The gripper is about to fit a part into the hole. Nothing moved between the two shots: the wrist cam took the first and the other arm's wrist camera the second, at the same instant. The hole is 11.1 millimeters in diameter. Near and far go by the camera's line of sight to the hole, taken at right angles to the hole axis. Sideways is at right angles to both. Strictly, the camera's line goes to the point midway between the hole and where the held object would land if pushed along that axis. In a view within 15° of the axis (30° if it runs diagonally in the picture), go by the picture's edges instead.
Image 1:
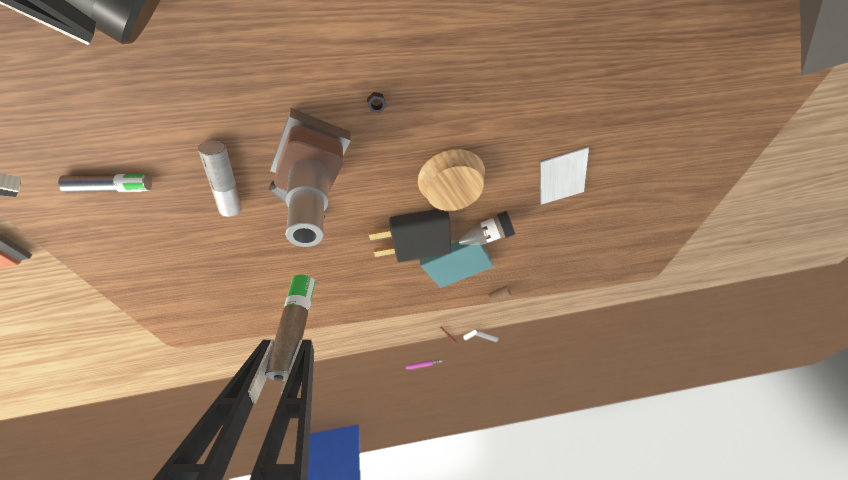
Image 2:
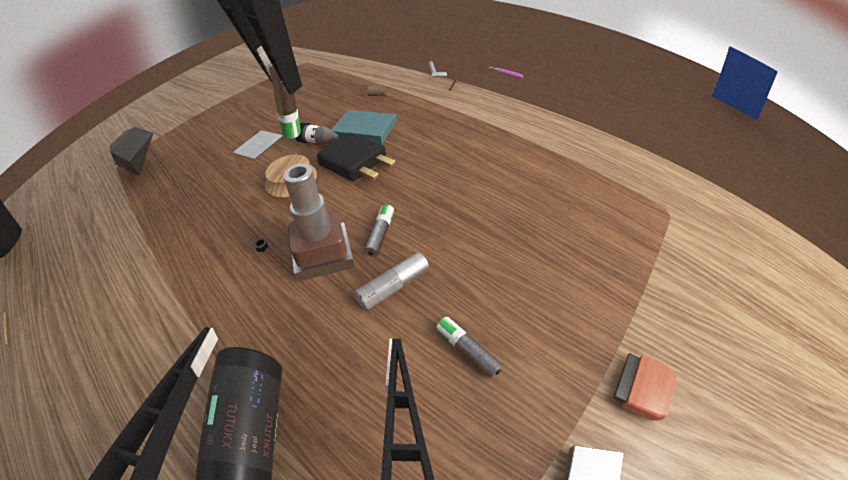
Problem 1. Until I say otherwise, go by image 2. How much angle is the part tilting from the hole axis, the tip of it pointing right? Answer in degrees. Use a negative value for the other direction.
-3.3

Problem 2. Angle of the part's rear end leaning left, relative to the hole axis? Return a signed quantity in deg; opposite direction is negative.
-3.3

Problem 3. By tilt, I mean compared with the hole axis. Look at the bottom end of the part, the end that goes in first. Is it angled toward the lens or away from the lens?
away

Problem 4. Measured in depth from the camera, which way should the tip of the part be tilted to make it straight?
Toward the camera

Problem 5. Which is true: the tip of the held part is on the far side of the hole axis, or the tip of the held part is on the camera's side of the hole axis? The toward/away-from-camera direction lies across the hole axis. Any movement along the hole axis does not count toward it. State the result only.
Far side

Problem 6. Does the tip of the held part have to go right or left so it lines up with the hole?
Left

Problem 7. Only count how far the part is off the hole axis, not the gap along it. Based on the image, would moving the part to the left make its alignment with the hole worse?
No
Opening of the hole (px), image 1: (304, 235)
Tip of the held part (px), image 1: (304, 280)
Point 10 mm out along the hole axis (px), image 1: (303, 251)
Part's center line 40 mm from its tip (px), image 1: (281, 366)
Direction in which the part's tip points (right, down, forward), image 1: [0.00, -0.75, 0.66]
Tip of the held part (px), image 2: (291, 133)
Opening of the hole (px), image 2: (297, 172)
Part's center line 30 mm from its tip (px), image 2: (283, 86)
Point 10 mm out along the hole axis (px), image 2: (293, 158)
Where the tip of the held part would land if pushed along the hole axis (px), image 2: (301, 169)
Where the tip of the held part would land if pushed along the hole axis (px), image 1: (306, 239)
